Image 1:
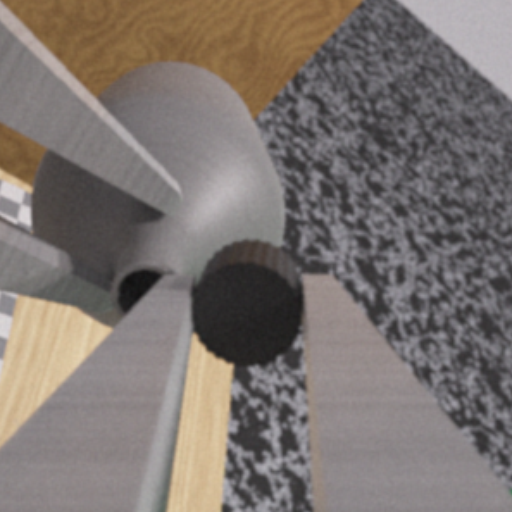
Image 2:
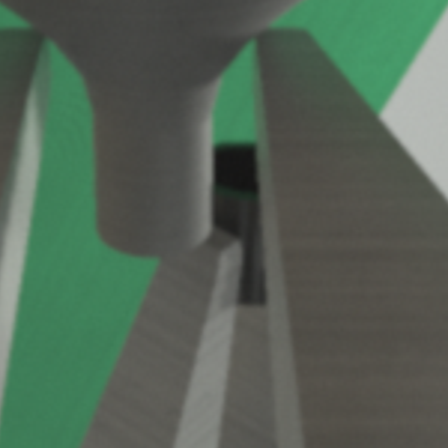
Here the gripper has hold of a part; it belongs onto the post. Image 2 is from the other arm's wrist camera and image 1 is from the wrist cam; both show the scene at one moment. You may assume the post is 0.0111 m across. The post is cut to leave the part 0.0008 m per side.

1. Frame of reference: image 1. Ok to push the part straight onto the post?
Not yet. Swing the part's tail end 7.6 degrees right, pivoting on its leading end. Shift the part 16.8 mm left and 1.9 mm away from the camera. Then guide it straight on.
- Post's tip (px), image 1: (145, 295)
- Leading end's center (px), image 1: (251, 288)
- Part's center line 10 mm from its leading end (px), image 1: (246, 311)
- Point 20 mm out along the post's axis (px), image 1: (134, 352)
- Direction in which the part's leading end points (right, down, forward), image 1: [0.04, -0.33, 0.94]
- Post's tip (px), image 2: (153, 226)
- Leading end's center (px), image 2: (255, 169)
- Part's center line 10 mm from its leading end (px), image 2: (249, 254)
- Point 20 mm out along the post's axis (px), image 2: (154, 392)
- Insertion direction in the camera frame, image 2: [0.00, -0.92, -0.40]
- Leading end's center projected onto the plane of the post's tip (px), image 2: (255, 159)
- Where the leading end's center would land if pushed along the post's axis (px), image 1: (250, 285)
